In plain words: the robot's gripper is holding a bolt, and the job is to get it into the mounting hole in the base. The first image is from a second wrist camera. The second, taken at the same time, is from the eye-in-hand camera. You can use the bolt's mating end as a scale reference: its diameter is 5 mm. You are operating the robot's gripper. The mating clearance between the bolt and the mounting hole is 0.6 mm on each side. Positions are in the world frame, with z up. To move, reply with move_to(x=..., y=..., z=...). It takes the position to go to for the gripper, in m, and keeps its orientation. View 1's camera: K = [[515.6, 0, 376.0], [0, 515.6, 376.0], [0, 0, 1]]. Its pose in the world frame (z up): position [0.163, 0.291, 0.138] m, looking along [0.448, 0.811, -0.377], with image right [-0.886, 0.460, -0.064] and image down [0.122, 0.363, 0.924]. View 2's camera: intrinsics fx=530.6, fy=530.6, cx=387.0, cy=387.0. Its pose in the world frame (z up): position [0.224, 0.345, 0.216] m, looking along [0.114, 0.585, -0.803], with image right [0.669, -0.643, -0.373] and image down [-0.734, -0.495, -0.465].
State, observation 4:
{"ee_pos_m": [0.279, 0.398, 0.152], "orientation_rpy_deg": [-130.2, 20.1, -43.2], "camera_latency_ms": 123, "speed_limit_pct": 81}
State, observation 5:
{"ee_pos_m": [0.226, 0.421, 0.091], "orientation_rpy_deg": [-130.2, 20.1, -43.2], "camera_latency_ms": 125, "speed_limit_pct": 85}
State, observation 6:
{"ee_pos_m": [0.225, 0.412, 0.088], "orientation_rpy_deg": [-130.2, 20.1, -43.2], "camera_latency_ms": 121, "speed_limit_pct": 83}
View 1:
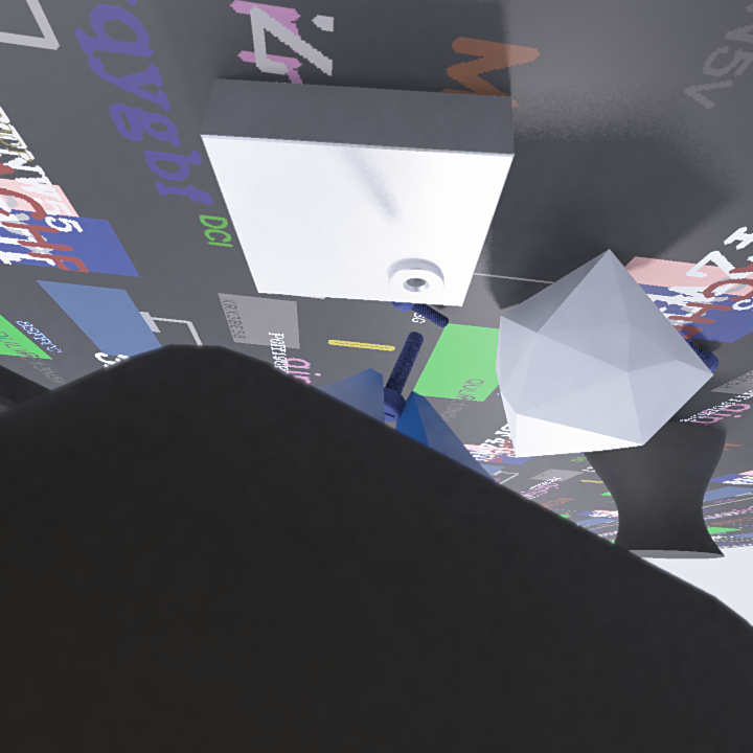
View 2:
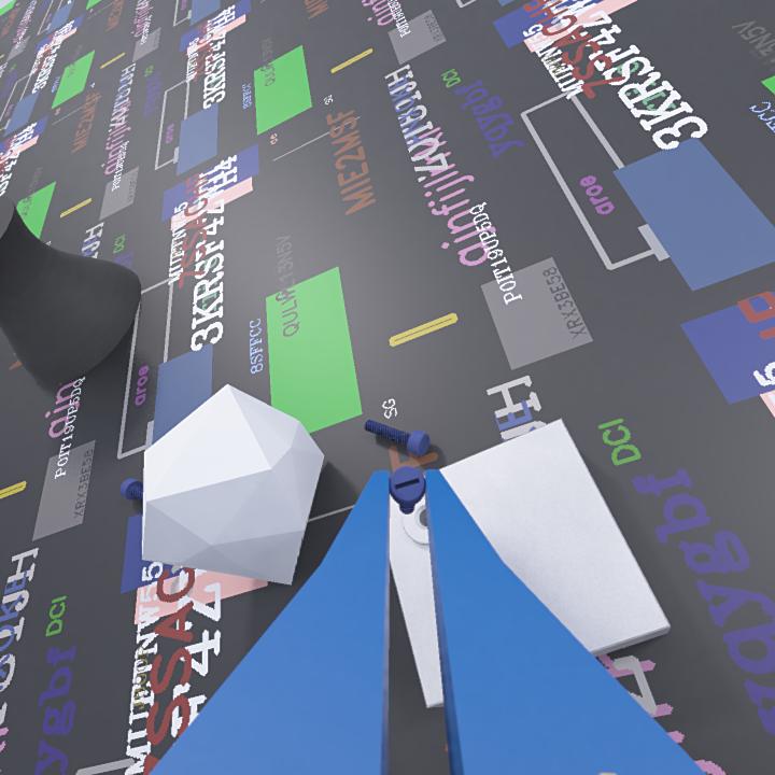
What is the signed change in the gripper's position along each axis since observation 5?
[-0.001, -0.009, -0.003]

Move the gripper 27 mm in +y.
move_to(x=0.225, y=0.439, z=0.088)

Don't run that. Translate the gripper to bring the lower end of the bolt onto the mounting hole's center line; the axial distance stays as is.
move_to(x=0.227, y=0.414, z=0.088)
